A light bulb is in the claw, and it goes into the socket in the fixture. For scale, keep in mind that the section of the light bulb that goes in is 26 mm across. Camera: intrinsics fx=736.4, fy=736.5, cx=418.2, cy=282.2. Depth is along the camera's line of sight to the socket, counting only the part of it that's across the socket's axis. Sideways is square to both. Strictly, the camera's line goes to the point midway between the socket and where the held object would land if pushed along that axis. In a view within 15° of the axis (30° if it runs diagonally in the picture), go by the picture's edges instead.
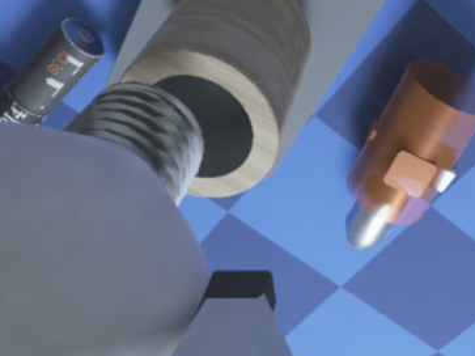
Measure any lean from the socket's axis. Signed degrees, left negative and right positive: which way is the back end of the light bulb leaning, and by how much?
-2°
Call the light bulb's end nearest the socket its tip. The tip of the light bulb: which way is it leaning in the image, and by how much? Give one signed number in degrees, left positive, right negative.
-2°
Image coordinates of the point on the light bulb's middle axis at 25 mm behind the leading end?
[104, 195]
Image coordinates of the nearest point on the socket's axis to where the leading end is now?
[182, 155]
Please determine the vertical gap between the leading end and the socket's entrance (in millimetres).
12.3 mm
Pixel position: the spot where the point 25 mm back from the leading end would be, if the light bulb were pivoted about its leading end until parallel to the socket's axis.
[107, 197]
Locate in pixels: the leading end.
[147, 134]
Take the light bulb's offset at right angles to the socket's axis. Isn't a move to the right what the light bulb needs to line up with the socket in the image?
Yes
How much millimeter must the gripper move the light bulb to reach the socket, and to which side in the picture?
8.3 mm to the right
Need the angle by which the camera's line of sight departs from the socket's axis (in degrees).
33°
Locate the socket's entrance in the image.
[196, 129]
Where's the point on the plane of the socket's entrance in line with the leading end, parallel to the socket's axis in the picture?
[163, 109]
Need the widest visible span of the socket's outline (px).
122 px
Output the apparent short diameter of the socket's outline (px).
96 px
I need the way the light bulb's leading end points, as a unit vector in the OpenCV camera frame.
[0.05, -0.62, 0.78]
